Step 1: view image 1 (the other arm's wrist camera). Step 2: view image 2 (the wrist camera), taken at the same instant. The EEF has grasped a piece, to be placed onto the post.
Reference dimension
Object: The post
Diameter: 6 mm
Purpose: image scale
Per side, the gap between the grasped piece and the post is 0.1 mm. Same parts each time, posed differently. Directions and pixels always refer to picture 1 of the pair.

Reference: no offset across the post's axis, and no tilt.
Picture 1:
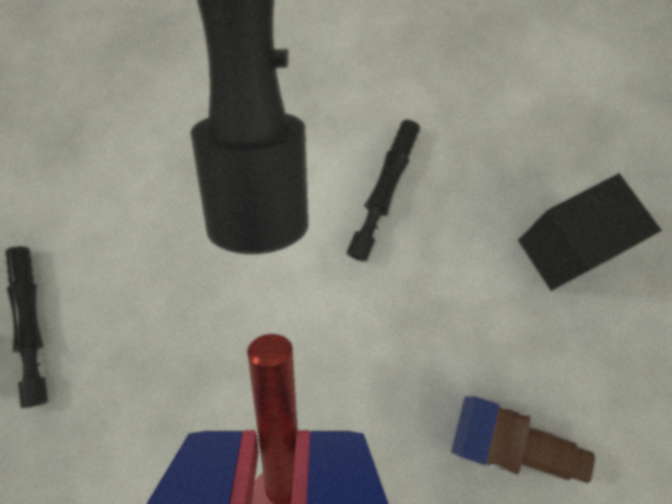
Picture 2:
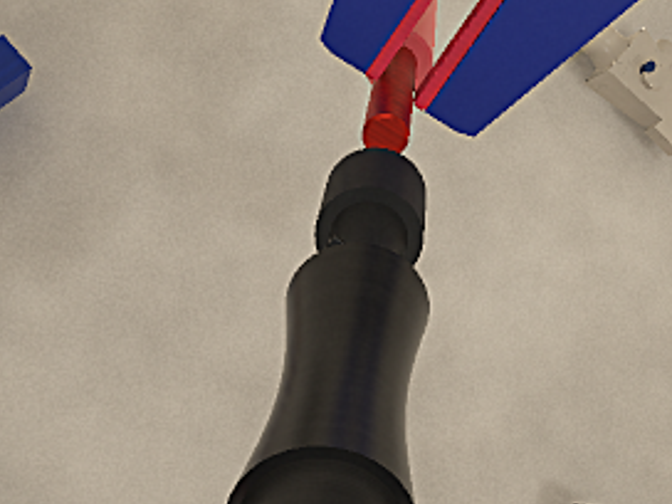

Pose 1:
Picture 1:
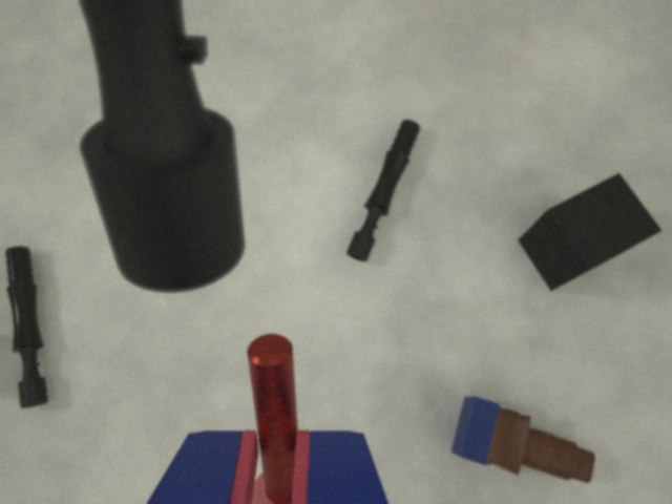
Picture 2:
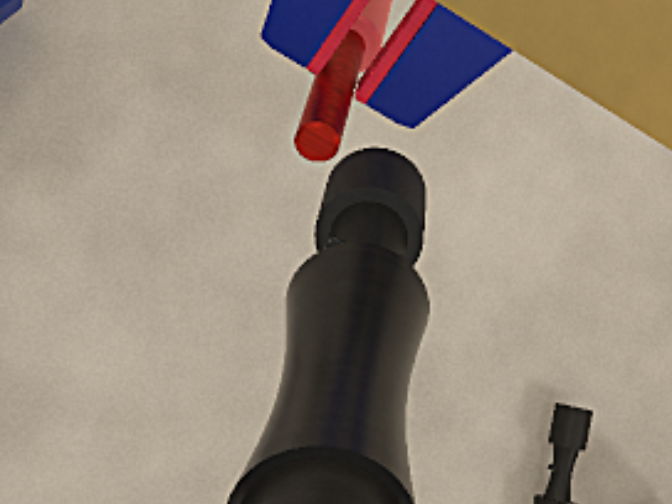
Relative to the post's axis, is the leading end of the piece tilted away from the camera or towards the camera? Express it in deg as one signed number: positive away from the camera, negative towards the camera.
8
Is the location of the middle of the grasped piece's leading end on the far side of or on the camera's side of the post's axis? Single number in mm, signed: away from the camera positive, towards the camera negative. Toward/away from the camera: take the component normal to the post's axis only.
-8.8
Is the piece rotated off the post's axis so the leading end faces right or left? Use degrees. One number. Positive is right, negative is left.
-1
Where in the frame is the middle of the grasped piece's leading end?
(182, 250)

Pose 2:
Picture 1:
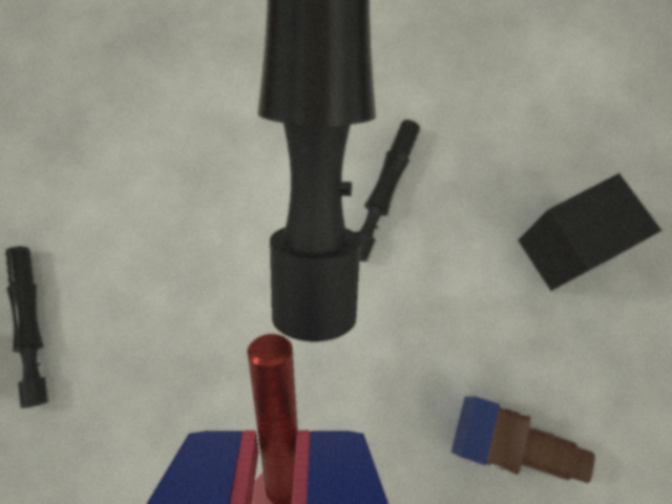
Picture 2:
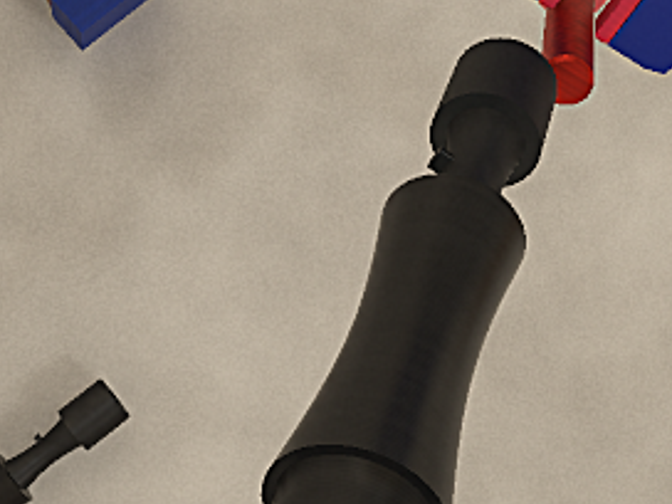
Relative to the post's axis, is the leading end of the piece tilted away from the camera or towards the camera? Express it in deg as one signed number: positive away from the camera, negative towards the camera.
-9
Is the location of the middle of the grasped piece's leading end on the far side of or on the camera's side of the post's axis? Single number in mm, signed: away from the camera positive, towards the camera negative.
2.2
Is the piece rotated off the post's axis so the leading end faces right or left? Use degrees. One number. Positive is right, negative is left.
-3
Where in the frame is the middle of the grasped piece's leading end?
(314, 319)

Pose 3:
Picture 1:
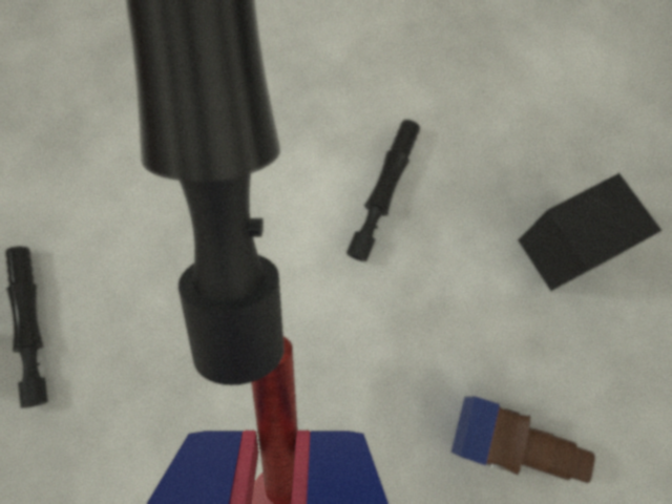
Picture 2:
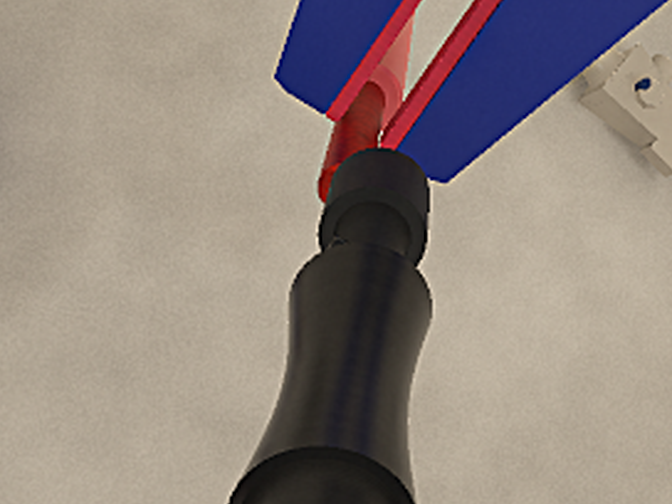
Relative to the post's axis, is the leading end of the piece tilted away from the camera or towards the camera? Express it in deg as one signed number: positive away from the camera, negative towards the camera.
0
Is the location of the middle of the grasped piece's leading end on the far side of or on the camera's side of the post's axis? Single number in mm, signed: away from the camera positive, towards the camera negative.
-1.7
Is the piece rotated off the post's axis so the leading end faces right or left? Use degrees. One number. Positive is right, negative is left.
0
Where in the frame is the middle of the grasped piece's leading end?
(239, 352)

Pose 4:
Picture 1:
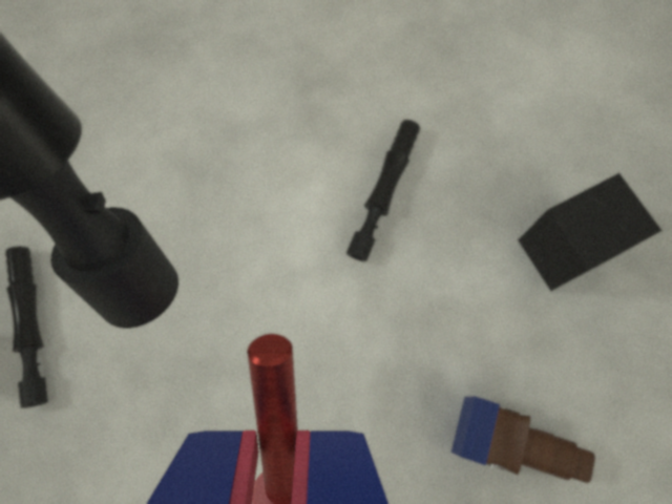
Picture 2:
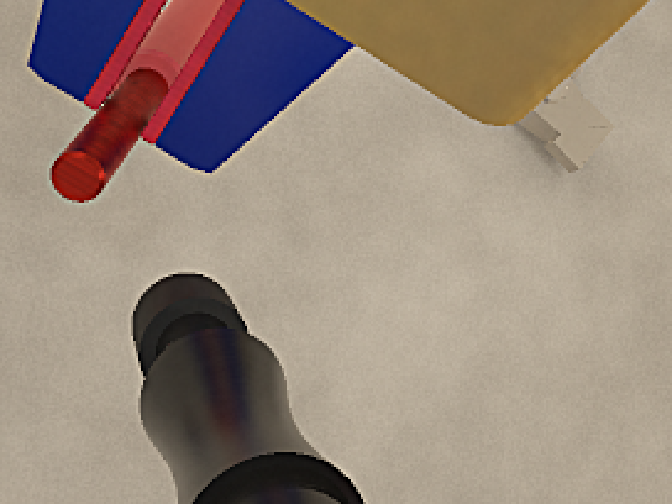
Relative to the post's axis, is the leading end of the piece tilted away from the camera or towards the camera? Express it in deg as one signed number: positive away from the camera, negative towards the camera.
18
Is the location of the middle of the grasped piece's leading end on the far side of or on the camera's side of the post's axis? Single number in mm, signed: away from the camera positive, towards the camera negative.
12.1
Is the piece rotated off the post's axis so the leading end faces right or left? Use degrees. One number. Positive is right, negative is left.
14
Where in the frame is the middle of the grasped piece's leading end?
(140, 292)
